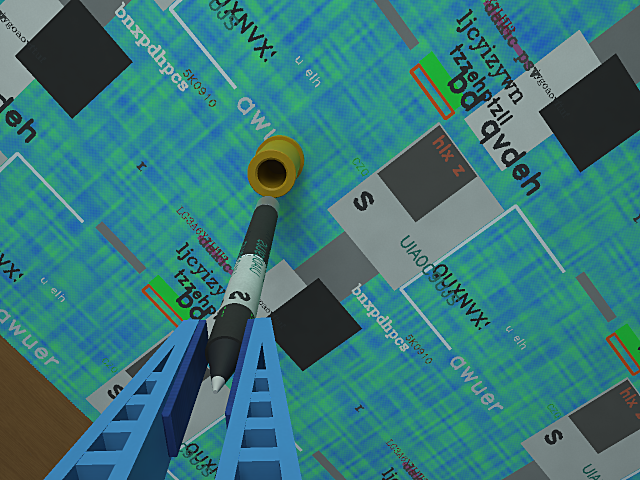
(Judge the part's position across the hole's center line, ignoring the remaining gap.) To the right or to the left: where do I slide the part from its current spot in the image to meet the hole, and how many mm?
To the right, 1.9 mm
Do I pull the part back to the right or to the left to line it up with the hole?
right
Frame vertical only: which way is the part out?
Toward the bottom
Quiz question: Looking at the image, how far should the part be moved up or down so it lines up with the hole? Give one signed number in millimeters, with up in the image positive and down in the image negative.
+16.2 mm
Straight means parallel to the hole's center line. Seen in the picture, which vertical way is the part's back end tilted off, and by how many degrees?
Down, 5°
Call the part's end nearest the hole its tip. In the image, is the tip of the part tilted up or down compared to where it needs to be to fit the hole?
up
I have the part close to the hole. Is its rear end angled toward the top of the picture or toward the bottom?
Bottom
